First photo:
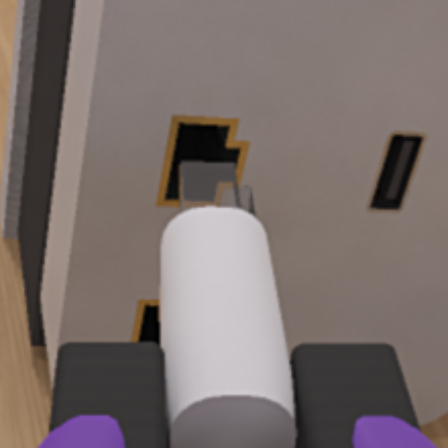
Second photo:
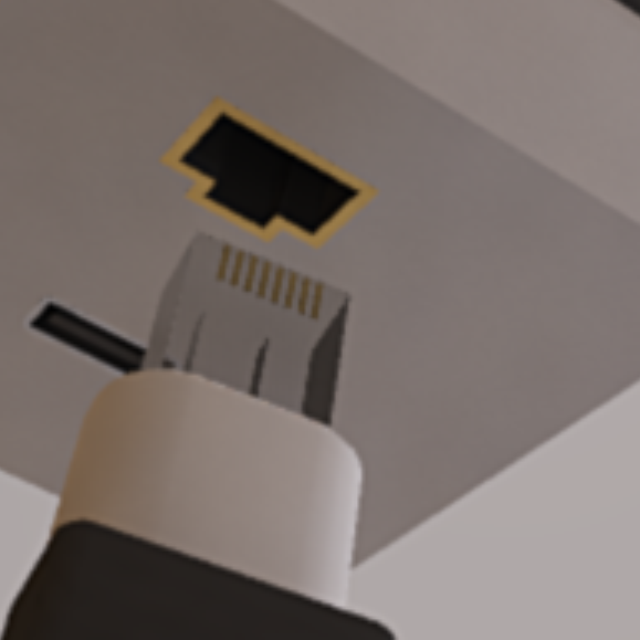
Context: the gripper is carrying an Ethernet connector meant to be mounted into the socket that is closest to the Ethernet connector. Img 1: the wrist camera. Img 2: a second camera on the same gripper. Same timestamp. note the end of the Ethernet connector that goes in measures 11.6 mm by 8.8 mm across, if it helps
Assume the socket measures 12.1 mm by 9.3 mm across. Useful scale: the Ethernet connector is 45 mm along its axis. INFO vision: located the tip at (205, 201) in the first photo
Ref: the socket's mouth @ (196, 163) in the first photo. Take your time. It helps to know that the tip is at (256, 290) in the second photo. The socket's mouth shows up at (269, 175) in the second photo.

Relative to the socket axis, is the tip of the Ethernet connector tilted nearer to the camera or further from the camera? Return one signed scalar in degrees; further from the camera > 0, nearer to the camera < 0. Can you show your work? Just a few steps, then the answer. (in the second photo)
Tip at (256, 290)
20 mm back along its center line: (210, 509)
If it were straight, that would be at (184, 532)
The difference has a component of 25.1 px nearer to the camera
At about 8.02 px/mm, that's 25.1 / 8.02 = 3.1 mm
Its tail end leans asin(3.1 / 20) = 9° that way, so its tip points further from the camera
Answer: +9

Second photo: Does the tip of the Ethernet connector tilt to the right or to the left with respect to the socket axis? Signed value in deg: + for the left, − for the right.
+3

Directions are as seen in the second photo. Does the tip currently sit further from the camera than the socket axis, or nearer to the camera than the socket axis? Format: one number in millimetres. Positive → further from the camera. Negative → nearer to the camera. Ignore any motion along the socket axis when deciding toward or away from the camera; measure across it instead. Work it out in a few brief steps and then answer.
The second photo: tip at (256, 290), socket at (269, 175)
The first photo: tip at (205, 201), socket at (196, 163)
Let g be the gap along the axis, d the offset away from the second photo's camera, and s the offset to the right in the second photo
s ≈ 1.5 mm
In the second photo it looks 8.0 mm out along the axis: 0.75 g + 0.66 d - 0.01 s = 8.0
In the first photo it looks -0.8 mm across the axis (right is positive): 0.98 d + 0.17 s = -0.8
Solving: g = 11.6 mm, d = -1.1 mm
Answer: -1.1

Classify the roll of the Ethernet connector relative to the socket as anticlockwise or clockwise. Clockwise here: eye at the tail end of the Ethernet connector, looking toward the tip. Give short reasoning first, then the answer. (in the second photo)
Across its tip, its midline runs from (180, 258) to (330, 320)
Matched to the socket, that would run from (185, 251) to (325, 326)
So it's rolled about 8° anticlockwise
Answer: anticlockwise

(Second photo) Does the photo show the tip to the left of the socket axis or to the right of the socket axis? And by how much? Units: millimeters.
right, 1.5 mm

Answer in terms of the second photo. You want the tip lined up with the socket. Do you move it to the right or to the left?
left
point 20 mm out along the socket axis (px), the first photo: (231, 248)
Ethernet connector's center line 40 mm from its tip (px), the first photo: (227, 426)
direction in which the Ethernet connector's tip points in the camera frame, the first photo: [-0.03, -0.54, 0.84]
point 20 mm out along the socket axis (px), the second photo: (203, 388)
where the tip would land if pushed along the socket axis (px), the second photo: (291, 172)
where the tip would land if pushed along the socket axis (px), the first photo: (187, 155)

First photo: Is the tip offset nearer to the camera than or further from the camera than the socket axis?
nearer

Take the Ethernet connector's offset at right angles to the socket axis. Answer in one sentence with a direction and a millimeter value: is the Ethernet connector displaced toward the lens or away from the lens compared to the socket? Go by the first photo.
It is displaced 1.7 mm toward the lens.
